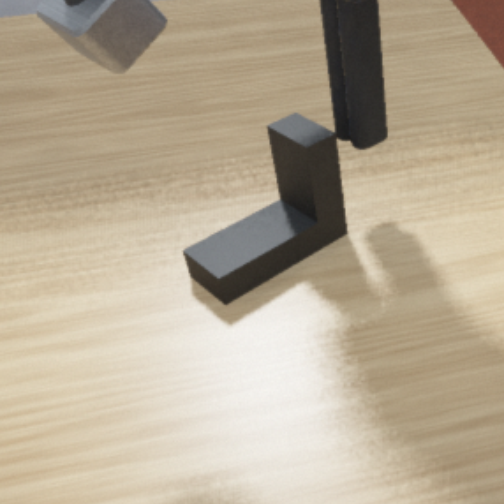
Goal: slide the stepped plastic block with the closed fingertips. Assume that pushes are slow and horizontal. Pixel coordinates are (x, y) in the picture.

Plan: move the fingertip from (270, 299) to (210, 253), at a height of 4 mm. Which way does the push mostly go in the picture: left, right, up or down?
left

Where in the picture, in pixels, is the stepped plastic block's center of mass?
(283, 213)

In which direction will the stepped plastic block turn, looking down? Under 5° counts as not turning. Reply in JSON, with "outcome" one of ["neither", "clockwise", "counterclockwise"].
{"outcome": "clockwise"}
